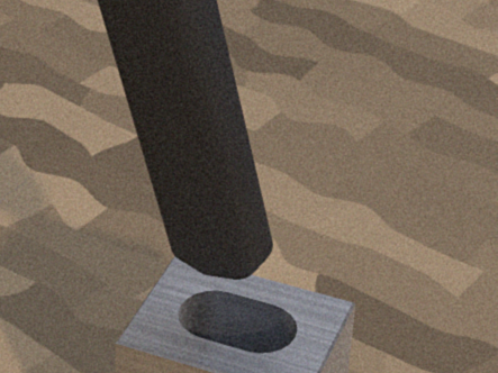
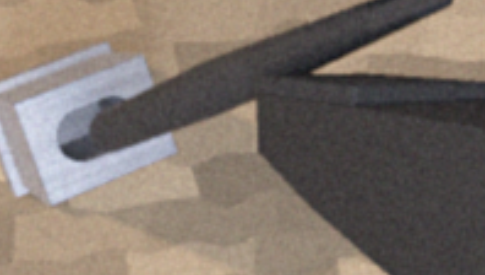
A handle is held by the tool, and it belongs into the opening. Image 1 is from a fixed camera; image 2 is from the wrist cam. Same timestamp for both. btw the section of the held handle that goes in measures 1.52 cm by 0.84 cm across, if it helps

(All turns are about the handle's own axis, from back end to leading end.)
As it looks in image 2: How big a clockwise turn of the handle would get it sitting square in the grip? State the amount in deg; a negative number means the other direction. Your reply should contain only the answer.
18

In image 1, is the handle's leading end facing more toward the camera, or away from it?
away

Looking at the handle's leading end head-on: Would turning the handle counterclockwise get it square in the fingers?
yes

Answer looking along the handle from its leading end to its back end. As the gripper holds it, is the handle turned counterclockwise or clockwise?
clockwise

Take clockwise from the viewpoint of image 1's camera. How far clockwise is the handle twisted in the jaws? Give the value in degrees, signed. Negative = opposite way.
-18
